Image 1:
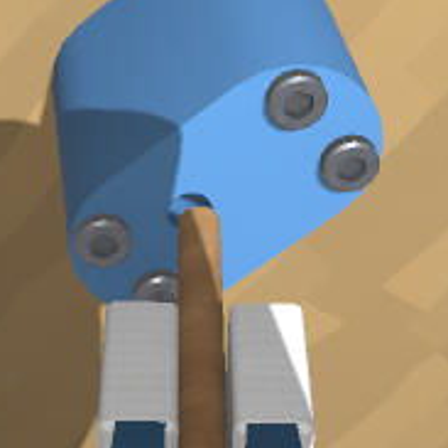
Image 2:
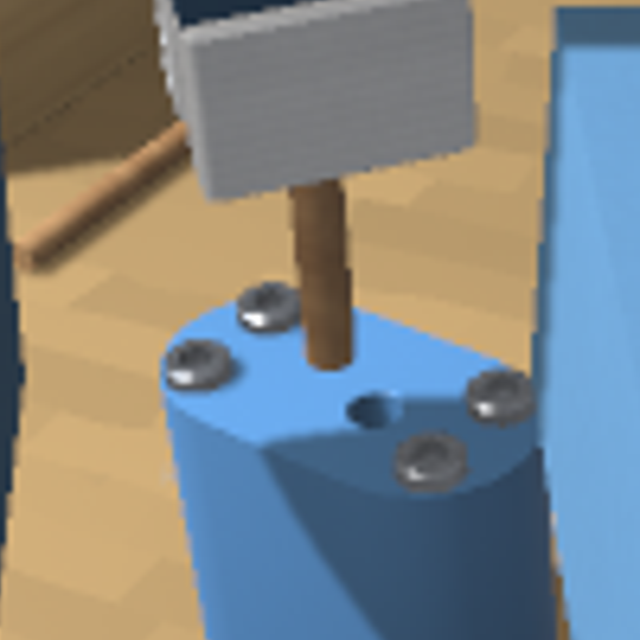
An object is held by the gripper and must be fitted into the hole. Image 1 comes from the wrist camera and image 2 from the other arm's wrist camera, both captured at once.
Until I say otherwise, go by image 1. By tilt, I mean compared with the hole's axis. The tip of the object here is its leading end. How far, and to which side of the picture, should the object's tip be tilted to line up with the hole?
7° to the left
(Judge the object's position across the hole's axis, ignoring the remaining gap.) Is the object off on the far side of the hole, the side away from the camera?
No
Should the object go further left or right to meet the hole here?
left
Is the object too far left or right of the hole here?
right
